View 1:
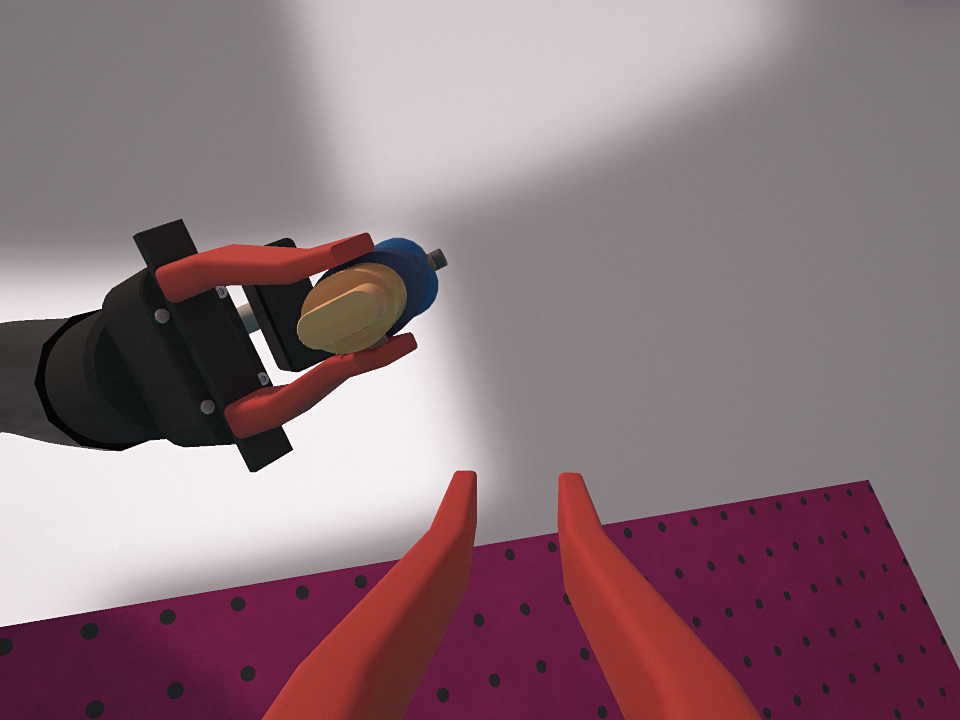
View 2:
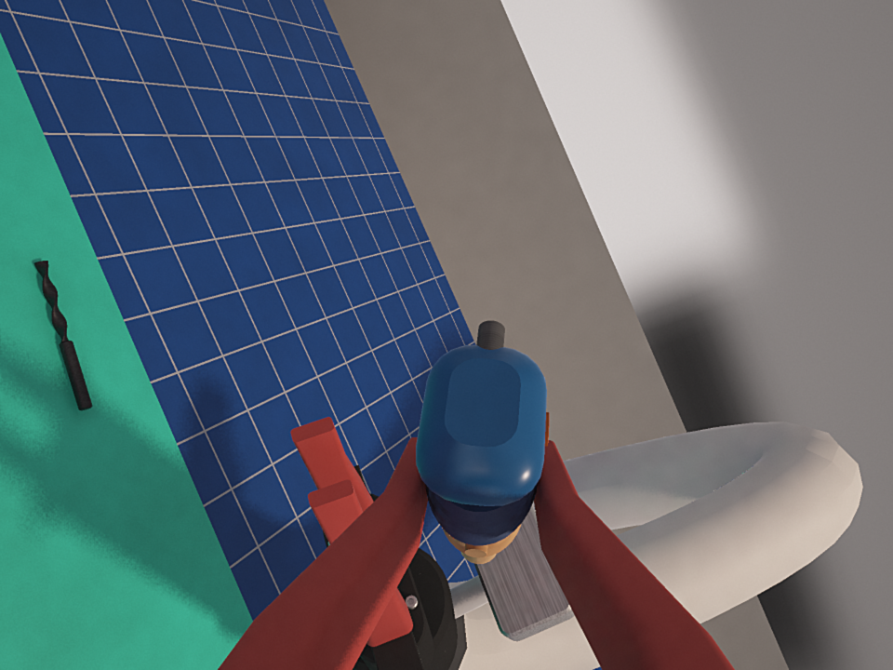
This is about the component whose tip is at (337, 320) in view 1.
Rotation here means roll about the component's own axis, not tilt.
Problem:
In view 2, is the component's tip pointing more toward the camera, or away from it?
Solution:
away
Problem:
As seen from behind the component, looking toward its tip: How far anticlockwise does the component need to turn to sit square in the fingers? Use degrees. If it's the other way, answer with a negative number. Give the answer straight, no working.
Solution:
4.4
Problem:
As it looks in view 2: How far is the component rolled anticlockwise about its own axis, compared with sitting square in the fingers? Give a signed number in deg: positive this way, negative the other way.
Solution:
-4.4
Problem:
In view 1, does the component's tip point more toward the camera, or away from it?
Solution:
toward
